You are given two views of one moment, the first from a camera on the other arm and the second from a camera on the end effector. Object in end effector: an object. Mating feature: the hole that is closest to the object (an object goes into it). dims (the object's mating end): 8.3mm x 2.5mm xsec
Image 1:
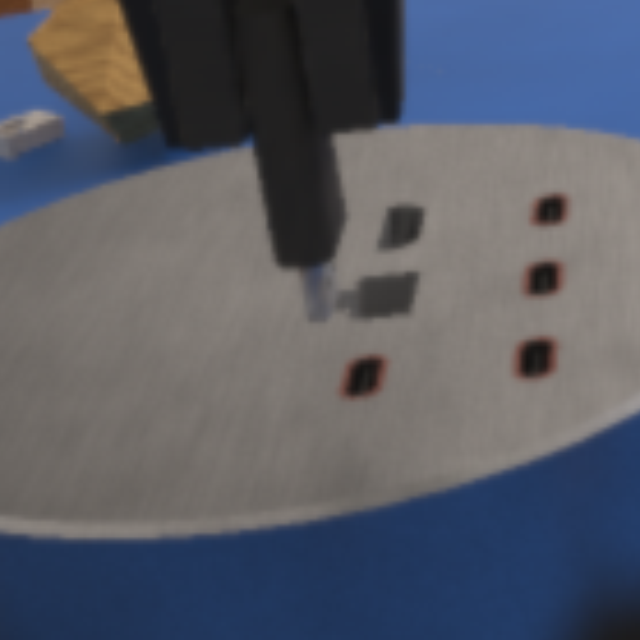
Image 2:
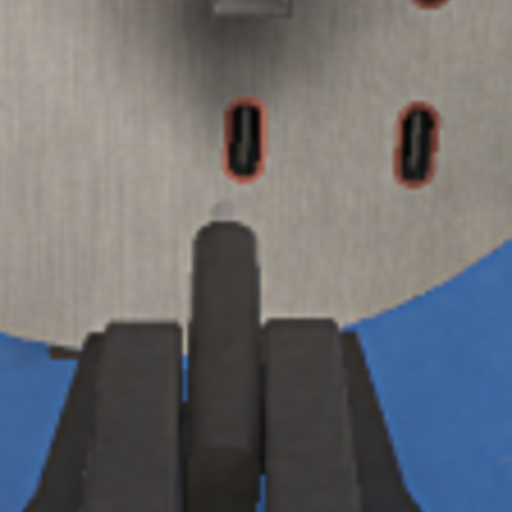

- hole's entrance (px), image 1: [363, 376]
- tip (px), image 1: [324, 306]
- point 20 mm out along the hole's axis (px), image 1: [332, 198]
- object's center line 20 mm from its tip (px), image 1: [290, 120]
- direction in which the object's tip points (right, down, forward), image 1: [0.11, 0.93, 0.34]
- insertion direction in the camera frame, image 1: [0.11, 0.93, 0.34]
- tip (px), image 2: [224, 235]
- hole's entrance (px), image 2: [245, 140]
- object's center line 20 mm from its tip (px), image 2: [222, 387]
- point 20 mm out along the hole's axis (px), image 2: [247, 266]
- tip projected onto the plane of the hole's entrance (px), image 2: [224, 174]
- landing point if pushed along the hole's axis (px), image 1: [340, 396]
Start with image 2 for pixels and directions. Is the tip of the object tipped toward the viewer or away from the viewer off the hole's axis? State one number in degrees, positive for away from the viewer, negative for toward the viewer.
0
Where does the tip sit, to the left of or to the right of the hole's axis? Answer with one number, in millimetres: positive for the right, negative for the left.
-2
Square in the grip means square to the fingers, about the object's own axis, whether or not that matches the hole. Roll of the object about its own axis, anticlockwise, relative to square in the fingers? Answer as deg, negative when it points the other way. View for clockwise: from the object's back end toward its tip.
-3
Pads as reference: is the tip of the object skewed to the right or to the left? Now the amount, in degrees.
0 degrees
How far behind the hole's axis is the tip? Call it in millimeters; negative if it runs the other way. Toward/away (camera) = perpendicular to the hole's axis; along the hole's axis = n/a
4
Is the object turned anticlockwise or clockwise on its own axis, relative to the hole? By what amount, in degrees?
0 degrees
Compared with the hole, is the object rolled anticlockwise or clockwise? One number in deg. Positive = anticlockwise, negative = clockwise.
0
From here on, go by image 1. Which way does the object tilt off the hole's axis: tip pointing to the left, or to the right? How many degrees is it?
0 degrees
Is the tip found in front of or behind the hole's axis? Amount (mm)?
4 mm in front
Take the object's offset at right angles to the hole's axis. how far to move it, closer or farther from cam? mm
farther, 4 mm
